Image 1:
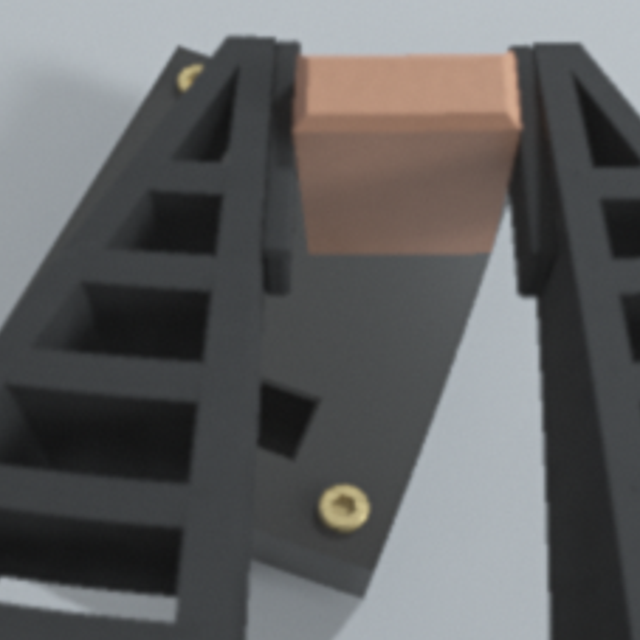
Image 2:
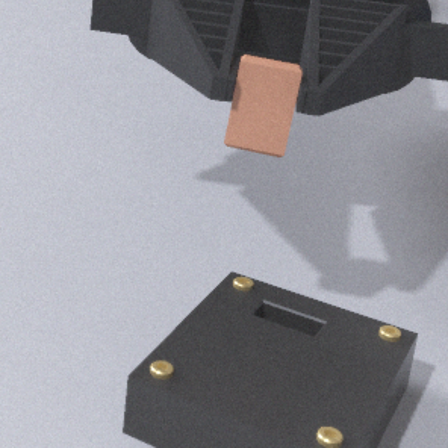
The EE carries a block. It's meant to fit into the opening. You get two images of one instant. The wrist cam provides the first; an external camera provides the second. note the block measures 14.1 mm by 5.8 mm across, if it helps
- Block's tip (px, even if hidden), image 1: [400, 225]
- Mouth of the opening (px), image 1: [236, 403]
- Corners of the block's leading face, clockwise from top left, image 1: [321, 201], [477, 200], [480, 247], [320, 248]
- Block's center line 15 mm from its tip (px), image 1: [404, 135]
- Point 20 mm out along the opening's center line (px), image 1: [232, 329]
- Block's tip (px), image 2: [253, 149]
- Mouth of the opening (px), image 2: [288, 317]
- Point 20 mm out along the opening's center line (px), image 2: [299, 245]
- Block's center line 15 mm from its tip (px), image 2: [266, 88]
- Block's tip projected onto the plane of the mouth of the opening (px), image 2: [232, 307]
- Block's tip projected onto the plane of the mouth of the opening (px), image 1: [362, 414]

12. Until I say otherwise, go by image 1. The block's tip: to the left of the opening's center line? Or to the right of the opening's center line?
Right

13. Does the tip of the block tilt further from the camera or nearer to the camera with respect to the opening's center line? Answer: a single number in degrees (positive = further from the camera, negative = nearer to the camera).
+6

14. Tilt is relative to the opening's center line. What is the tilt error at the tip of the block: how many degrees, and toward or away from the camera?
6° away from the camera

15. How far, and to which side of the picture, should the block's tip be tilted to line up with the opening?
4° to the left

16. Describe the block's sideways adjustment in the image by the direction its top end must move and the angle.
Right, 4°

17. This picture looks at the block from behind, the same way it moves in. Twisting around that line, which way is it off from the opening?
Counterclockwise.

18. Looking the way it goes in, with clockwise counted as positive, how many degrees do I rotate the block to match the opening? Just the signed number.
+19

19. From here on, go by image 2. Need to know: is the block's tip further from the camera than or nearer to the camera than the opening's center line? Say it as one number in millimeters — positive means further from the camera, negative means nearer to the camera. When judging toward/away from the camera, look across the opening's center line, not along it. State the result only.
+0.2
